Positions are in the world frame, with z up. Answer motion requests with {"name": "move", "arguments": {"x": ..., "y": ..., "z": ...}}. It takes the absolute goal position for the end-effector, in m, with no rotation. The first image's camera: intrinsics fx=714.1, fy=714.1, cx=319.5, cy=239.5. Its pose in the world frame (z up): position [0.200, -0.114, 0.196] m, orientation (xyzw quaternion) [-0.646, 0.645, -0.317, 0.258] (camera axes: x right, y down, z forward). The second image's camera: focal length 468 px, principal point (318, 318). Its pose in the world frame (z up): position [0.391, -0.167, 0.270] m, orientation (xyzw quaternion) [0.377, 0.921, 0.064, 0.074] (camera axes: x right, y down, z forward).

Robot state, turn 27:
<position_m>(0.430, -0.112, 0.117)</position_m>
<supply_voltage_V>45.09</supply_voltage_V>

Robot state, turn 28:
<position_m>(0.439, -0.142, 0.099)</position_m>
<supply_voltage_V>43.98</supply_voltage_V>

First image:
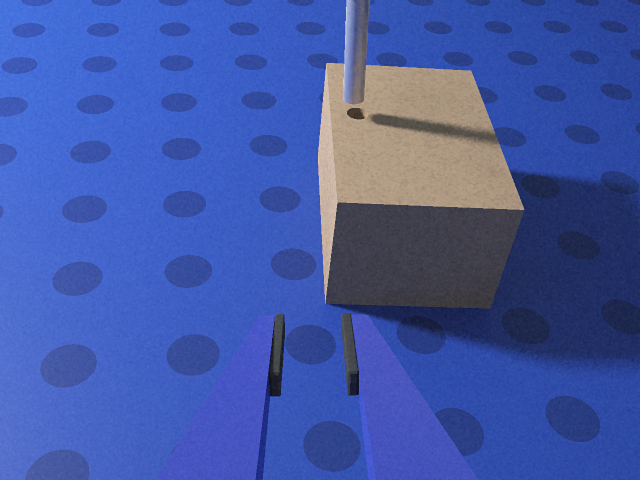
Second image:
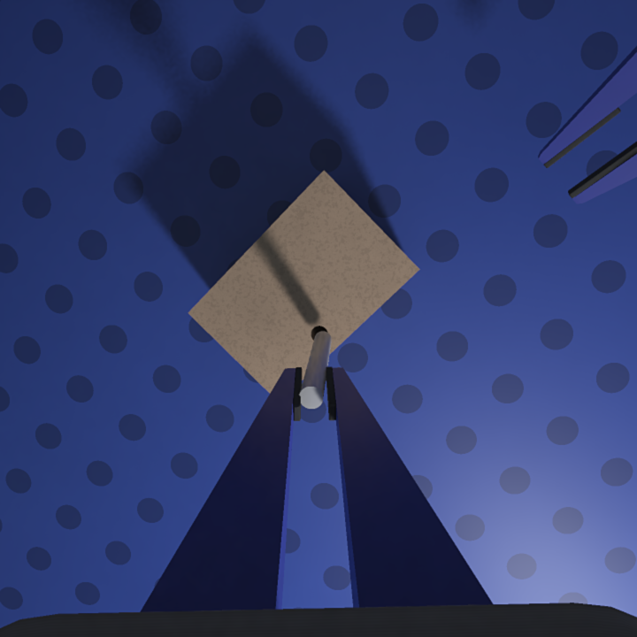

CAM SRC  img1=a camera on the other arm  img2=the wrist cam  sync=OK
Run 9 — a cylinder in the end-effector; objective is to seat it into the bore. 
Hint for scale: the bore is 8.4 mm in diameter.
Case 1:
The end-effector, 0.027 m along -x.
{"name": "move", "arguments": {"x": 0.412, "y": -0.142, "z": 0.099}}
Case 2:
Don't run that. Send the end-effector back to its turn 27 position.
{"name": "move", "arguments": {"x": 0.430, "y": -0.112, "z": 0.117}}
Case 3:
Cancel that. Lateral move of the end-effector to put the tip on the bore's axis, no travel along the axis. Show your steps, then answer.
Now at (0.439, -0.142, 0.099)
Move by (0.001, -0.002, 0.000)
x: 0.439 + 0.001 = 0.440
y: -0.142 - 0.002 = -0.144
z: 0.099 + 0.000 = 0.099
So: {"name": "move", "arguments": {"x": 0.440, "y": -0.144, "z": 0.099}}
